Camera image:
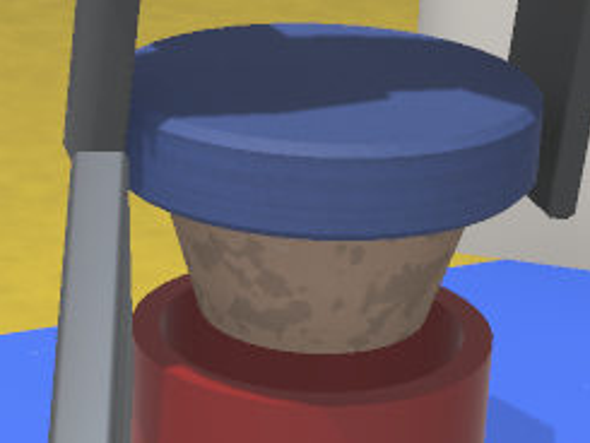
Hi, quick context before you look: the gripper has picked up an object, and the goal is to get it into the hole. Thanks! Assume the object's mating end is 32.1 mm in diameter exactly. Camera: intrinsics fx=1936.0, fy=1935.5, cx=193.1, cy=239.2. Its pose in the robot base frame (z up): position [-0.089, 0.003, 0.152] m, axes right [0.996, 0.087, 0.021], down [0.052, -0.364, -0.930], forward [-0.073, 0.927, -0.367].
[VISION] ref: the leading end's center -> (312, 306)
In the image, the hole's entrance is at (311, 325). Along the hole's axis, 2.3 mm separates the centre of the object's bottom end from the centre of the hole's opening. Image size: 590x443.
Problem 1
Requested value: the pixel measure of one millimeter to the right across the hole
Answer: 9.3
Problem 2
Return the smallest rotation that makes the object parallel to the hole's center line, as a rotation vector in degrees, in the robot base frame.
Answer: [0, 0, 0]
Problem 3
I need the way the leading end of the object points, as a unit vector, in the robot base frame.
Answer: [0.00, 0.00, -1.00]
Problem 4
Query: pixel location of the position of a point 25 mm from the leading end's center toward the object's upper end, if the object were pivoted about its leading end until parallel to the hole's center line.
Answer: (323, 83)
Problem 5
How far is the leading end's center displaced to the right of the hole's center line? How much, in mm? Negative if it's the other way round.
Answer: 0.0
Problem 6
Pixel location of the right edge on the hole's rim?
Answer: (463, 333)
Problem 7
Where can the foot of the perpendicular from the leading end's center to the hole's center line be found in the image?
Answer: (312, 305)
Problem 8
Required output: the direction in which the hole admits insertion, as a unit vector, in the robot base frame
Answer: [0.00, 0.00, -1.00]
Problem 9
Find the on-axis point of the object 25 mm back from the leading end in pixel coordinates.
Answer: (323, 82)
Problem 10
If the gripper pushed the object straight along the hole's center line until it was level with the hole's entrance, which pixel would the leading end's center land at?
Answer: (311, 326)
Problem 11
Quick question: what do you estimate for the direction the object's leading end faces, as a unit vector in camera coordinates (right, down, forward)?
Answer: [-0.02, 0.93, 0.36]
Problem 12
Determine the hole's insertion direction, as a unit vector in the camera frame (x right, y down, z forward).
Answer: [-0.02, 0.93, 0.37]
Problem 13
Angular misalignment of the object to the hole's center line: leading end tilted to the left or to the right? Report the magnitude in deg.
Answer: 0°
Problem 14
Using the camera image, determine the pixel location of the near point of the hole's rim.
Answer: (307, 391)
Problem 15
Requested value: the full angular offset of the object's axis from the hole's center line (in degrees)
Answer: 0°
